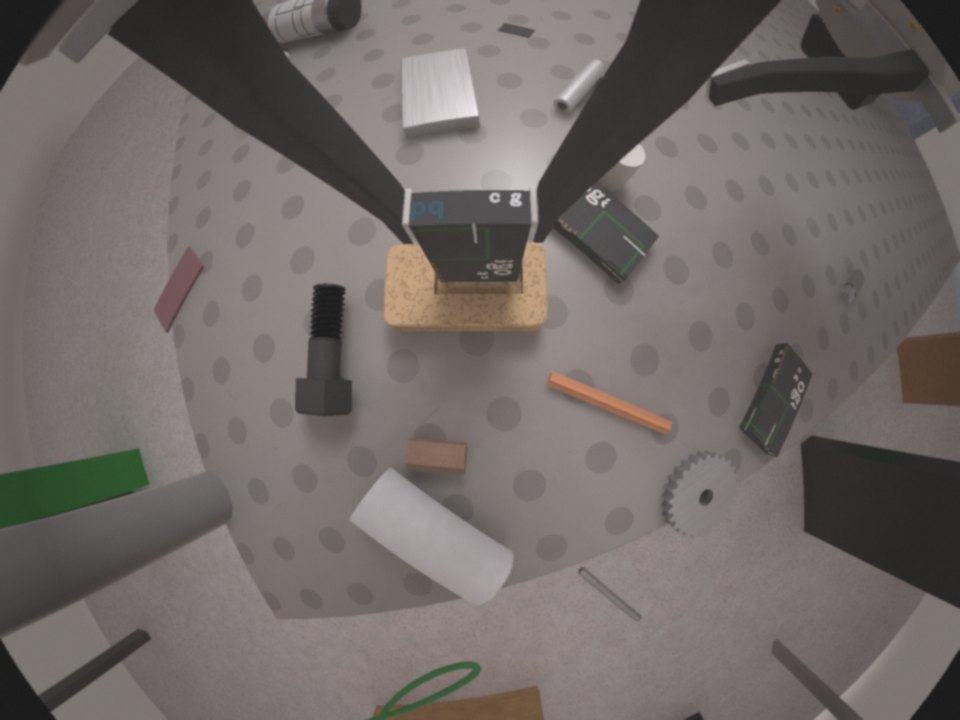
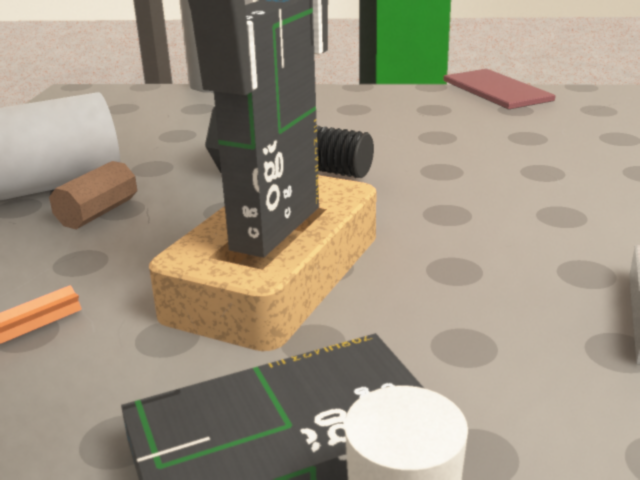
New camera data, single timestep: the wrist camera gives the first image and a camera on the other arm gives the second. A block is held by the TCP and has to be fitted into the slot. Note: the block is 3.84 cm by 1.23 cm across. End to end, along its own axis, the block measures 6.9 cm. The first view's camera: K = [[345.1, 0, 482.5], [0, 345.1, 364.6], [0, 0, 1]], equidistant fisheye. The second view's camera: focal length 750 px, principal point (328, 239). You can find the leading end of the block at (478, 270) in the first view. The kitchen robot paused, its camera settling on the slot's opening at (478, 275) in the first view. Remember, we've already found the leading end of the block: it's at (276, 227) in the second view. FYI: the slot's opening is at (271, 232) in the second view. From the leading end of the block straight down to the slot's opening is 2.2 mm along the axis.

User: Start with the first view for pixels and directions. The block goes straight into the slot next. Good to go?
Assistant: Yes. It's lined up and straight, so slide it straight in.
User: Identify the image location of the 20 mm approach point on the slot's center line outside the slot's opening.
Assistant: (476, 263)
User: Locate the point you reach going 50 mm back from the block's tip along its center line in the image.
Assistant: (473, 230)
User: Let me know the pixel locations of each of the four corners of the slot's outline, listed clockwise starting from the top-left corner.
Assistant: (435, 258), (522, 258), (523, 294), (433, 294)
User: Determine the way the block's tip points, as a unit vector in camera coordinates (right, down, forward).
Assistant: [0.03, 0.03, 1.00]
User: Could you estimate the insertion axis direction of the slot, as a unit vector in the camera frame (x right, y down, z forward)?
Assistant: [0.03, 0.03, 1.00]
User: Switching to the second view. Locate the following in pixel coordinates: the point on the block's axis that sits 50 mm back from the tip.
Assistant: (267, 74)
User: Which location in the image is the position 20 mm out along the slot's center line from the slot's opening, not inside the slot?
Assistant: (267, 175)
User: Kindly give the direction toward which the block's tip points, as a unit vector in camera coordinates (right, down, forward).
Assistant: [0.02, 0.89, 0.46]
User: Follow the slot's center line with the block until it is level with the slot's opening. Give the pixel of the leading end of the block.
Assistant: (276, 233)
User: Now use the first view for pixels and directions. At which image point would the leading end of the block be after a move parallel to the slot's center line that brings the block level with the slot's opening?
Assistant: (478, 271)
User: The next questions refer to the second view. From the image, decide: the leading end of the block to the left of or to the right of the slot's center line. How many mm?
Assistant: right, 1.8 mm
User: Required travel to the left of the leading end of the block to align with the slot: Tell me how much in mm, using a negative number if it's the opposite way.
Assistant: 1.8
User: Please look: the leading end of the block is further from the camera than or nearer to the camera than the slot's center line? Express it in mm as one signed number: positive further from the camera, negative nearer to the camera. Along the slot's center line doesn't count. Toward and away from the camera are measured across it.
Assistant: -1.3
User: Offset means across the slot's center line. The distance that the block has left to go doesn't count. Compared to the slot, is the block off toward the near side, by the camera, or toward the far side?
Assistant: Toward the near side, 1.3 mm.
